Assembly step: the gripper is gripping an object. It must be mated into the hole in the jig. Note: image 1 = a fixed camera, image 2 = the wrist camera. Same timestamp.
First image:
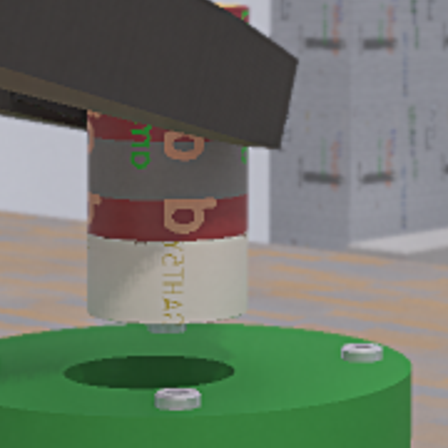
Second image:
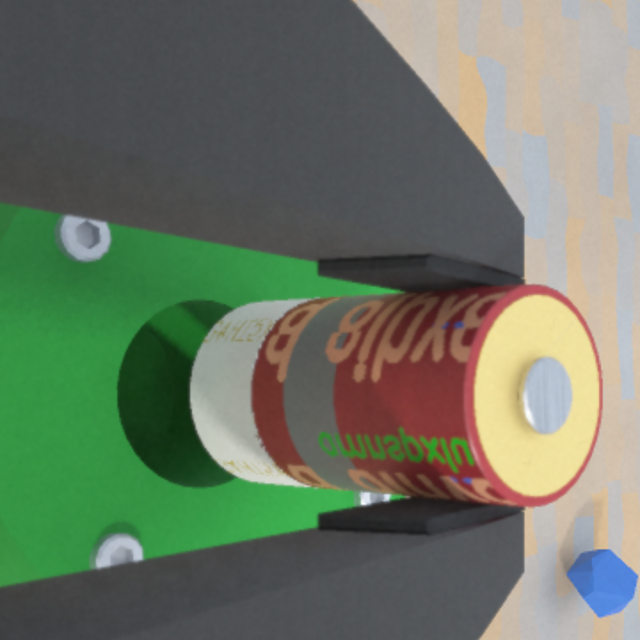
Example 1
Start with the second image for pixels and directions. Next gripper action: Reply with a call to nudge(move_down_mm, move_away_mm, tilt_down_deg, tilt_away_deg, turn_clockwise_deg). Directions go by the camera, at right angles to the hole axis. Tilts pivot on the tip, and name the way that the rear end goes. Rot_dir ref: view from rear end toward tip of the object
nudge(0.3, -4.0, 0, 0, 0)

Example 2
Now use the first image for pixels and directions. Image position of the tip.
(167, 311)

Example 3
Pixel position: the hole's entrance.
(149, 371)

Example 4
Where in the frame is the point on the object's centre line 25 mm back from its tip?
(168, 158)

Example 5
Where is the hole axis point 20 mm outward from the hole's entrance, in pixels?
(149, 248)

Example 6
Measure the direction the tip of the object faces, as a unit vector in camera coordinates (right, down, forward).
[-0.02, 1.00, 0.07]

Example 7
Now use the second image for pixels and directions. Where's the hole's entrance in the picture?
(205, 393)

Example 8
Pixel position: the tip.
(268, 392)

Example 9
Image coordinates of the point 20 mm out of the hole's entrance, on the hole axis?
(294, 394)

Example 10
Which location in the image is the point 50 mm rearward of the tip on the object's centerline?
(541, 395)

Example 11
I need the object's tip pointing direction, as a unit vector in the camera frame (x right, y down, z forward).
[-0.81, -0.01, 0.59]

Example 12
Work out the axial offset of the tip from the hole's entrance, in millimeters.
9.2 mm

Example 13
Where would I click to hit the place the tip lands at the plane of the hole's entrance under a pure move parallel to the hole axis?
(228, 392)

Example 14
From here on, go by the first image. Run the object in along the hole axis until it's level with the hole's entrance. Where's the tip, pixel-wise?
(167, 367)
